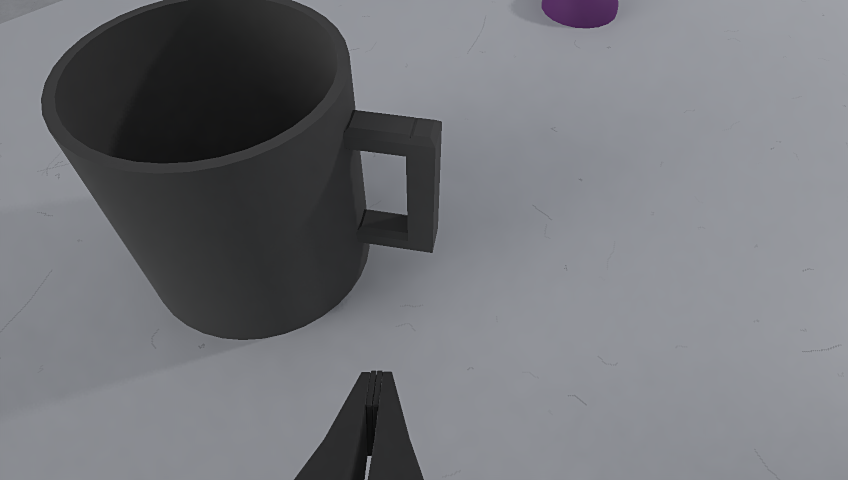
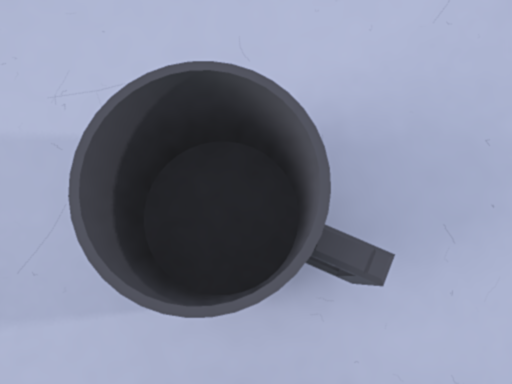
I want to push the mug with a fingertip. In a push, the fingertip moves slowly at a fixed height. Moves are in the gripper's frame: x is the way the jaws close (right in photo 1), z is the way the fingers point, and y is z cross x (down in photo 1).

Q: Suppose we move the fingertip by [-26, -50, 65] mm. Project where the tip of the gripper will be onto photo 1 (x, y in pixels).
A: [308, 167]

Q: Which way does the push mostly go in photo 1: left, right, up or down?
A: up

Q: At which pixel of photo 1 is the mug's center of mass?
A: [258, 187]

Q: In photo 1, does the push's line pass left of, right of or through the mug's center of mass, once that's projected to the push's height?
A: Right of it

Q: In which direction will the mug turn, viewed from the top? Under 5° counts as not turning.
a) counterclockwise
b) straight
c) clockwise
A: a

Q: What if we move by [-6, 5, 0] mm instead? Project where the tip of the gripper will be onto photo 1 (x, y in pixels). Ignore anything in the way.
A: [356, 410]

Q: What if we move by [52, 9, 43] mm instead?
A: [542, 351]

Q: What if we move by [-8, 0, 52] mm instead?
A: [362, 317]
